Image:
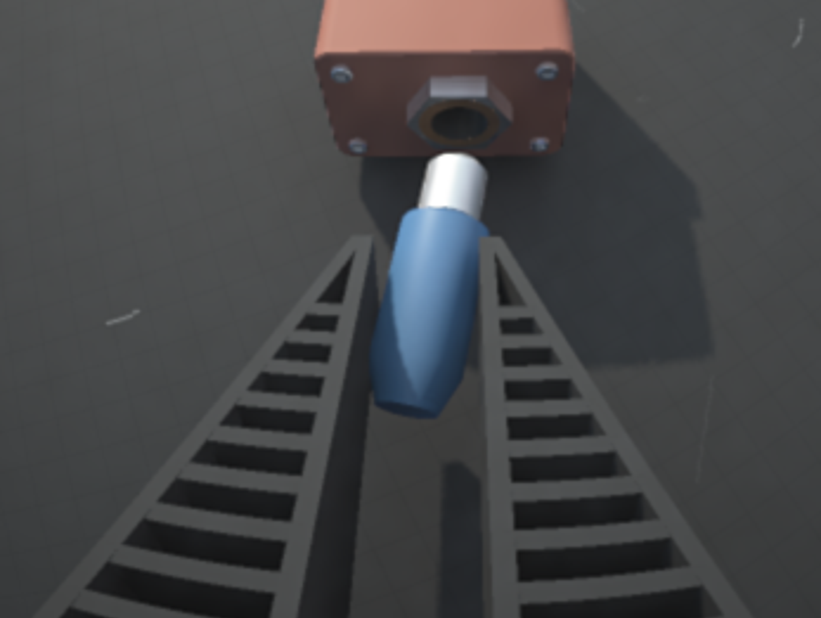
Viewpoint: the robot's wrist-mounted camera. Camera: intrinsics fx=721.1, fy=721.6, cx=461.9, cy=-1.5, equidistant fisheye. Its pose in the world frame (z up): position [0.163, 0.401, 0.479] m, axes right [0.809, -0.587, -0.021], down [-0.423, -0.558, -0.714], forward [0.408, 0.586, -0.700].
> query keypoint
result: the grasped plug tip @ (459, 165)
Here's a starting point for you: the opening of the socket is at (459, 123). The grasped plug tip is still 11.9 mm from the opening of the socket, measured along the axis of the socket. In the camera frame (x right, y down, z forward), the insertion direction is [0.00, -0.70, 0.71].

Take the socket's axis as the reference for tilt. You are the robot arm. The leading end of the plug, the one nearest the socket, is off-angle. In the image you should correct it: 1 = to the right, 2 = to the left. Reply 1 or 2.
2

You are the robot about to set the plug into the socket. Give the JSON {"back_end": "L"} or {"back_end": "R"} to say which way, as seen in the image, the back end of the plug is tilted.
{"back_end": "L"}

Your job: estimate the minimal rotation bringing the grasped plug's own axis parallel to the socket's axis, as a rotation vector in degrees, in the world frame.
[0, 0, 10]

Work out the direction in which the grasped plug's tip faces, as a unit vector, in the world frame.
[0.72, 0.70, 0.00]

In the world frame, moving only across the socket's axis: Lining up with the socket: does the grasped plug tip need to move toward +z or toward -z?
-z

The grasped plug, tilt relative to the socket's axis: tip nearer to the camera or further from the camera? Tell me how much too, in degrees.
0°

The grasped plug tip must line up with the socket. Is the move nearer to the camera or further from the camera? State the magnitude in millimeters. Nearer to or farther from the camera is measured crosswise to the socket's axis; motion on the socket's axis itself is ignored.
further, 3.2 mm

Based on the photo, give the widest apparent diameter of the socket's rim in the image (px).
57 px

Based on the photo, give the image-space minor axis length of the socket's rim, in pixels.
33 px

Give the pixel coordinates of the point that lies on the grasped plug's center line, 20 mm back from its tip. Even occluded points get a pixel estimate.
(439, 259)

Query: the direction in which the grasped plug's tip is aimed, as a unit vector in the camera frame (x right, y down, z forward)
[0.17, -0.69, 0.70]

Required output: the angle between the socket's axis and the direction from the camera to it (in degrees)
54°

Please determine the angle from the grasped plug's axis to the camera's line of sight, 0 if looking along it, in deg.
58°

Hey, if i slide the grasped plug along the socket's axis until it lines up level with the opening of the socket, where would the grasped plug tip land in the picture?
(459, 114)

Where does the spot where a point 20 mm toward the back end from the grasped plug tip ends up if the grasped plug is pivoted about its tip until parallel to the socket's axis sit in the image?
(458, 261)

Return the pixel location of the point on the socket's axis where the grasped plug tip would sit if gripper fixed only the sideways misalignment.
(459, 174)
